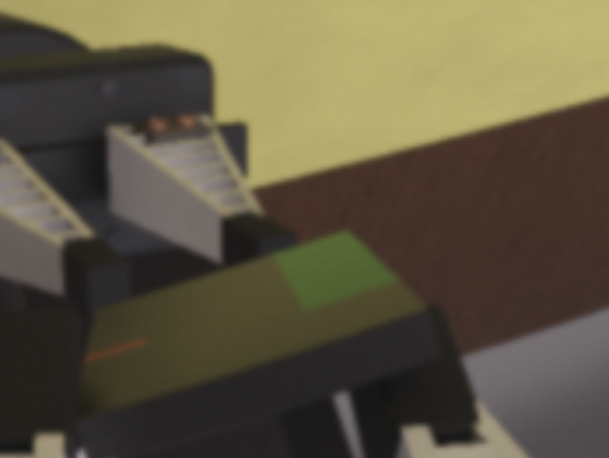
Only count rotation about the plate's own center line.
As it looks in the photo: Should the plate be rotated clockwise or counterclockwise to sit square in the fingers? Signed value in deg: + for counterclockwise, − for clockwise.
-18

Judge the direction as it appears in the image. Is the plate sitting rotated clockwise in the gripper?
no

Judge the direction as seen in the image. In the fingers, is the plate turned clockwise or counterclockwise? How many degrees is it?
counterclockwise, 18 degrees

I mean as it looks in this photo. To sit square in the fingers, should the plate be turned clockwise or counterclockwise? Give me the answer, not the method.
clockwise
